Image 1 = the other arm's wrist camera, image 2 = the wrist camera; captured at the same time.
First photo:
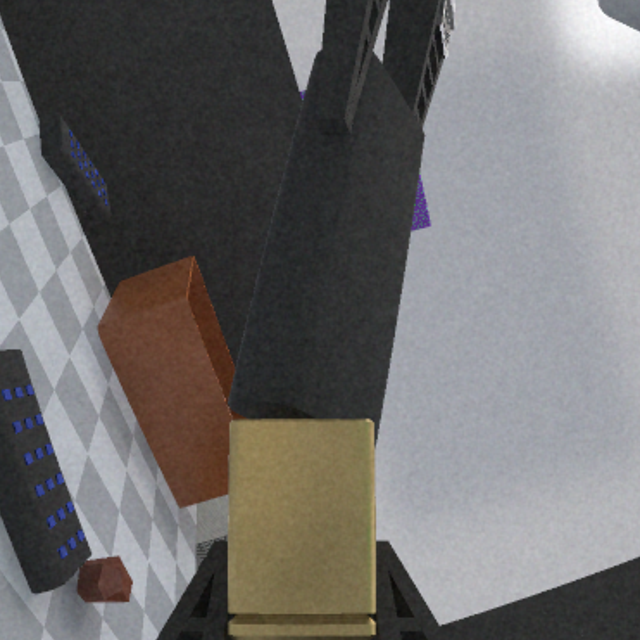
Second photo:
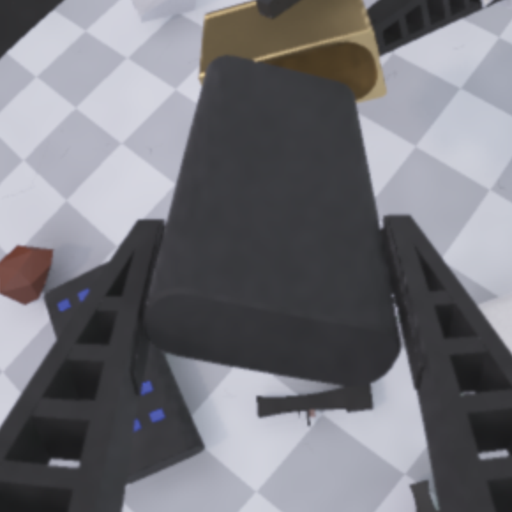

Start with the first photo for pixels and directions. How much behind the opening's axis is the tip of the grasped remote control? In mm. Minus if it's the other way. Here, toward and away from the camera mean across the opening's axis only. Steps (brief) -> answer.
The first photo: leading end at (306, 435), opening at (301, 446)
The second photo: leading end at (279, 93), opening at (294, 86)
Let g be the gap along the axis, d the offset away from the first photo's camera, and s the offset to the right in the first photo
s ≈ 1.0 mm
In the first photo it looks 2.1 mm out along the axis: 0.98 g - 0.18 d = 2.1
In the second photo it looks -4.2 mm across the axis (right is positive): -0.99 d - 0.17 s = -4.2
Solving: g = 2.9 mm, d = 4.1 mm
So: 4.1
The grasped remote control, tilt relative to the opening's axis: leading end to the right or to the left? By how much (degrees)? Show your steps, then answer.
Leading end at (306, 435)
50 mm back along its center line: (349, 218)
If it were straight, that would be at (305, 213)
The difference has a component of 43.5 px to the right
At about 4.54 px/mm, that's 43.5 / 4.54 = 9.6 mm
Its back end leans asin(9.6 / 50) = 11° that way, so its leading end points to the left
So: left, 11 degrees
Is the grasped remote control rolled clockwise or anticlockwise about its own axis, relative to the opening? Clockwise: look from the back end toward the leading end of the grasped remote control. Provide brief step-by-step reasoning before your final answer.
Across its leading end, its midline runs from (276, 433) to (338, 437)
Matched to the opening, that would run from (271, 428) to (342, 442)
So it's rolled about 31° clockwise
So: clockwise
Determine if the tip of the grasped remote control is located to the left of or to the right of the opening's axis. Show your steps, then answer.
Leading end at (306, 435), opening at (301, 446)
Gap along the axis ≈ 2.9 mm
Pushed straight in, it lands at (306, 450)
Its miss has a component of 5.0 px to the right
Scale that way ≈ 5.17 px/mm
Offset = 5.0 / 5.17 = 1.0 mm
So: right
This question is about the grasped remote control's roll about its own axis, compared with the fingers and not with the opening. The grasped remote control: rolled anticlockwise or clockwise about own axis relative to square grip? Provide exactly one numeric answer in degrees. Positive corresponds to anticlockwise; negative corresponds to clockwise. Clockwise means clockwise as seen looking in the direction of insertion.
-15
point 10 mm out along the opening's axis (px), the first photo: (301, 395)
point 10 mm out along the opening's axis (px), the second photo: (297, 109)
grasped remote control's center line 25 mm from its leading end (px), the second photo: (278, 141)
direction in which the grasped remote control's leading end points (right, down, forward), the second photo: [0.01, -0.50, 0.86]
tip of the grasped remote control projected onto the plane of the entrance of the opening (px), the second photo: (279, 87)
